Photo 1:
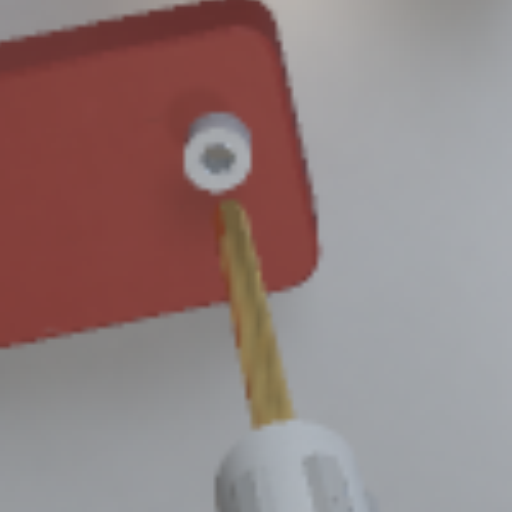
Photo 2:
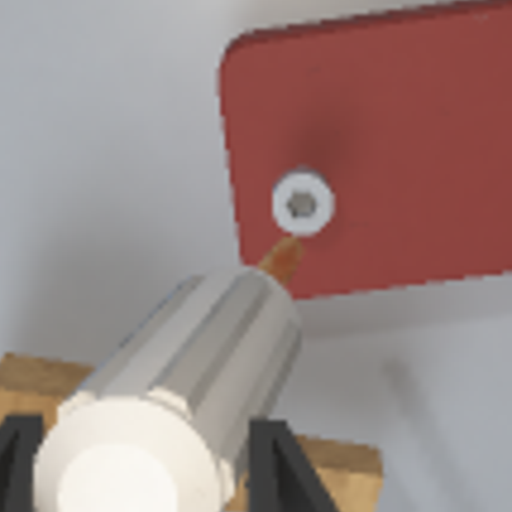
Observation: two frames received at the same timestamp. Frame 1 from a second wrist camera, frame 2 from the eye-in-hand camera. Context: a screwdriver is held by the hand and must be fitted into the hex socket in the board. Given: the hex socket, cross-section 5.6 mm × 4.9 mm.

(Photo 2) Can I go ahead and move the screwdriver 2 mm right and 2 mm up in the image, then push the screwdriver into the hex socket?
No. Tilt the screwdriver's rear end 6 deg right and 3 deg down in the image, pivoting on its tip. Twist it 10 deg counterclockwise, as seen from its rear end. Then make that move, and guide it straight in.
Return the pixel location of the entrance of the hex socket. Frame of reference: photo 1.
[217, 159]
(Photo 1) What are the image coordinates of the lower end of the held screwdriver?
[228, 213]
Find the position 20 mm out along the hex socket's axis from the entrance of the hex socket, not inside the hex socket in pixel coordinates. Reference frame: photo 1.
[214, 211]
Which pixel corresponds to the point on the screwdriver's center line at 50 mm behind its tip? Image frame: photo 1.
[270, 406]
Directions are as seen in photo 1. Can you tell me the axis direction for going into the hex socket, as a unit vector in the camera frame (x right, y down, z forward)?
[-0.07, -0.25, 0.97]
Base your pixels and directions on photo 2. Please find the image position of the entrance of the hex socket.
[302, 204]
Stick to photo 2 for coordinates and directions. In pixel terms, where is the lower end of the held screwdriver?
[289, 249]
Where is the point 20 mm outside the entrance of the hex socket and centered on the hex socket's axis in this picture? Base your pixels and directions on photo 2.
[304, 226]
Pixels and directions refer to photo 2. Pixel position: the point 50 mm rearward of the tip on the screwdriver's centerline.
[251, 306]
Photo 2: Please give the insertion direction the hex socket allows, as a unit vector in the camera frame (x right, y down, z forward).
[0.06, -0.32, 0.94]
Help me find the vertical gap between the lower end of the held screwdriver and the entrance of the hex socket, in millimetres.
27 mm
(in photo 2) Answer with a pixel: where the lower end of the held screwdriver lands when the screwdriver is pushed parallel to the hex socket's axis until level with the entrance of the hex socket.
[288, 218]
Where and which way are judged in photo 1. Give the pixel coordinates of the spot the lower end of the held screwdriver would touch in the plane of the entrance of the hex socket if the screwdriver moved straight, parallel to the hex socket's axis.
[231, 144]
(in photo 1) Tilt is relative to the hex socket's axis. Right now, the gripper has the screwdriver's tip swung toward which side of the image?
Left
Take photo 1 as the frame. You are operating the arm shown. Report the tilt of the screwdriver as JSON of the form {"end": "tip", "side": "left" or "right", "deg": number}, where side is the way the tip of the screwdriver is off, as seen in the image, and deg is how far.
{"end": "tip", "side": "left", "deg": 7}
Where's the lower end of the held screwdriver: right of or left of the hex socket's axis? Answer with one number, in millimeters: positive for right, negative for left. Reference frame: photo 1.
2
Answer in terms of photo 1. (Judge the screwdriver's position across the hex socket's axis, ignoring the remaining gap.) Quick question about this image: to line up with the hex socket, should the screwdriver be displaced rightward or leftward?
It should be displaced leftward.
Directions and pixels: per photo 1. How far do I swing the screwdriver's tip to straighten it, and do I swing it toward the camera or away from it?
3°, away from the camera
